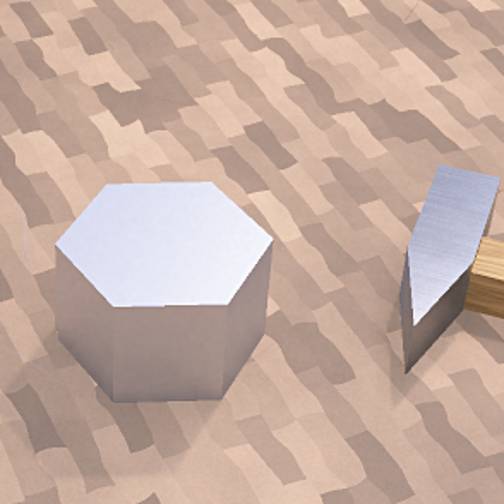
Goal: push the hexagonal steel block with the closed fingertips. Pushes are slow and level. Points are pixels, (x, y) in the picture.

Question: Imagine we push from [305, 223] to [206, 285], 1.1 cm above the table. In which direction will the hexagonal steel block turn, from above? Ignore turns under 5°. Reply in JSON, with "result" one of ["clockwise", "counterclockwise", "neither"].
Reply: {"result": "neither"}
